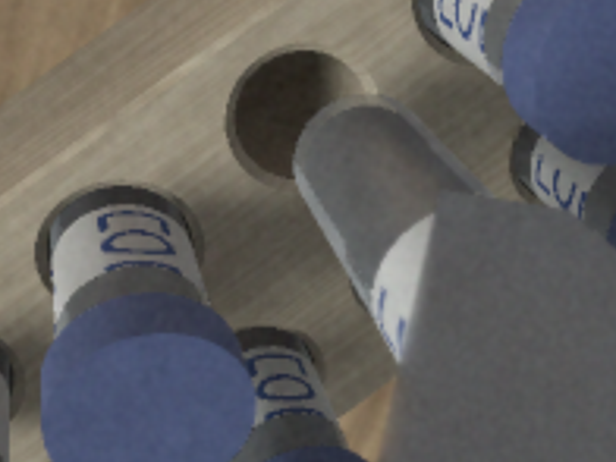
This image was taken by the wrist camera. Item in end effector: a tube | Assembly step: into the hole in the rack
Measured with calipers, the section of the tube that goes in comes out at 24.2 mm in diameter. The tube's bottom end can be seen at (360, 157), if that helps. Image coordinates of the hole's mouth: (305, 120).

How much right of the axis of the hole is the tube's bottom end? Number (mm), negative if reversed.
5.3

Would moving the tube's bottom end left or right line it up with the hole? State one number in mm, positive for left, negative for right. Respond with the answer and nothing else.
5.3

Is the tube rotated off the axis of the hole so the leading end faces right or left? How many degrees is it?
0°
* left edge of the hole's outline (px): (236, 130)
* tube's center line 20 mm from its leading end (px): (397, 205)
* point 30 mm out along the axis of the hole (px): (350, 184)
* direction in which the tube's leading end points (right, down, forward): [-0.39, -0.47, 0.79]
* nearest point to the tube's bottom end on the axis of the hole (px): (331, 157)
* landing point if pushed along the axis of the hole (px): (333, 121)
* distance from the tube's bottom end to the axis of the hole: 5.4 mm
